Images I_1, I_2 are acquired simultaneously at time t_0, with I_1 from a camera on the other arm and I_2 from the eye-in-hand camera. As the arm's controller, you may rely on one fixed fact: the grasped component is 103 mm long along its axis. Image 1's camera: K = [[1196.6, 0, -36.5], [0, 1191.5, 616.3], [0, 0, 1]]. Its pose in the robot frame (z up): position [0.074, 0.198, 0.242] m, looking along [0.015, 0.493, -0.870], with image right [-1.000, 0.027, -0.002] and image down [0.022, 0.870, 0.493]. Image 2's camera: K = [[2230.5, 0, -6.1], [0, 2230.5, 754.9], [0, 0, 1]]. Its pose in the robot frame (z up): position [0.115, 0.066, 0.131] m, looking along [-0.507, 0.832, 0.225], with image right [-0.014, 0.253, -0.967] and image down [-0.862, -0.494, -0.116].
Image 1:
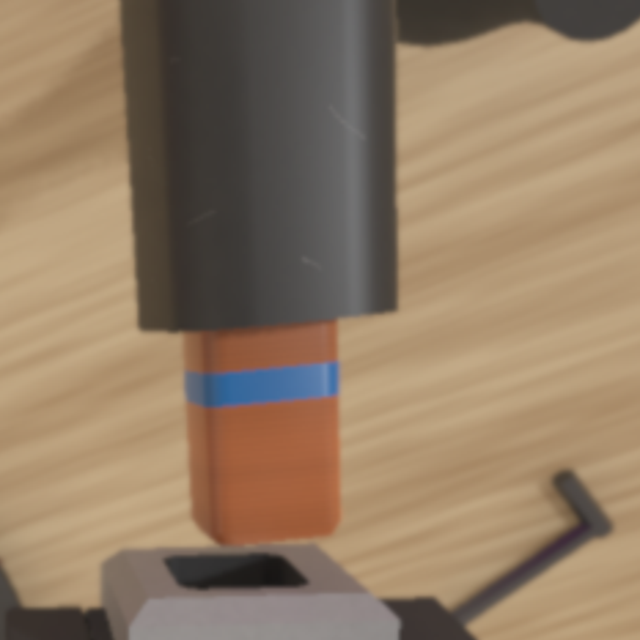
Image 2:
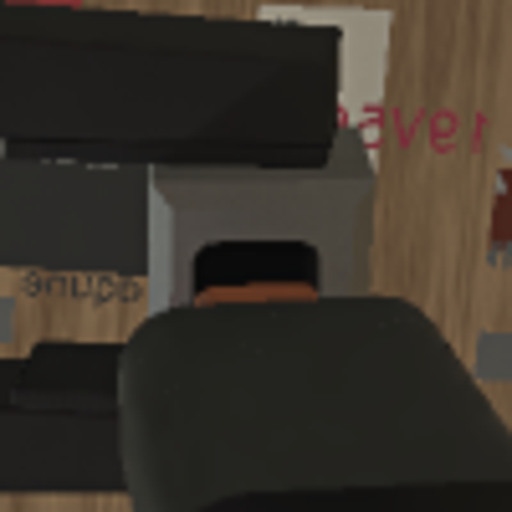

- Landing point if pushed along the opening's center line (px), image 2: (253, 329)
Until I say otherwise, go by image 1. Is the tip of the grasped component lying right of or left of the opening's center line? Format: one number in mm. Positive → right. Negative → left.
2.2
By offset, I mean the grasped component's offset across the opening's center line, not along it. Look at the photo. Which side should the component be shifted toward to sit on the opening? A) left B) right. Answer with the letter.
A
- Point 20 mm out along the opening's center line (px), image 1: (244, 319)
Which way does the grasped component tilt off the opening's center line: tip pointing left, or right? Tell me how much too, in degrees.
Right, 5 degrees
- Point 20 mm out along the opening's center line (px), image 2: (266, 391)
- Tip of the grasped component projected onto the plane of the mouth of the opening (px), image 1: (261, 570)
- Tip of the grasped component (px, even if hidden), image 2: (254, 343)
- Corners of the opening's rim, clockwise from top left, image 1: (159, 555), (280, 552), (315, 587), (181, 590)
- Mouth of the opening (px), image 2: (255, 303)
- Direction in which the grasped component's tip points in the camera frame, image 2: [-0.01, -0.45, 0.90]
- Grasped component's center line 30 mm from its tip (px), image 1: (249, 137)
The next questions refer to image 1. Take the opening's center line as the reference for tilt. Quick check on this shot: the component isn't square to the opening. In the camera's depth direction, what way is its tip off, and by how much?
Toward the camera, 3°
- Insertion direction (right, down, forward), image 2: [0.06, -0.51, 0.86]
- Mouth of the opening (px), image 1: (233, 570)
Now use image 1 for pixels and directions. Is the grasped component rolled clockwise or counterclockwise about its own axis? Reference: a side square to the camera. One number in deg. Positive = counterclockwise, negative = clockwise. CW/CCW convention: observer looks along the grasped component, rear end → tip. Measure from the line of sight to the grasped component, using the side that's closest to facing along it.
15
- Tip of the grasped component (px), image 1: (263, 531)
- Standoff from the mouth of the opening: 3.3 mm
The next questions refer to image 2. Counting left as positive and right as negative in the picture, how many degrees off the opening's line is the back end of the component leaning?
-5°
